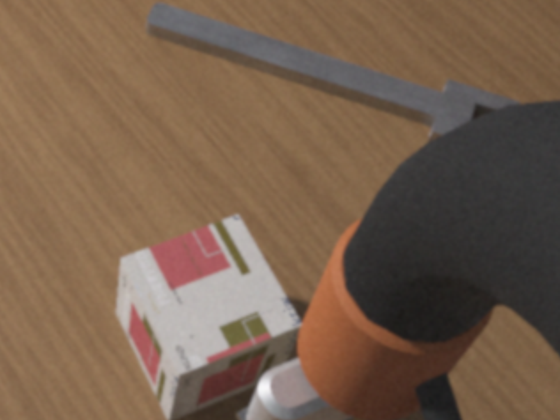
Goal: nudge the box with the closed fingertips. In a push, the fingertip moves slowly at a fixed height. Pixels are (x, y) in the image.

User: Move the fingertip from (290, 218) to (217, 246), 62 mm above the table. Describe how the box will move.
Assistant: It slides, and turns counterclockwise by about 15° (seen from above).
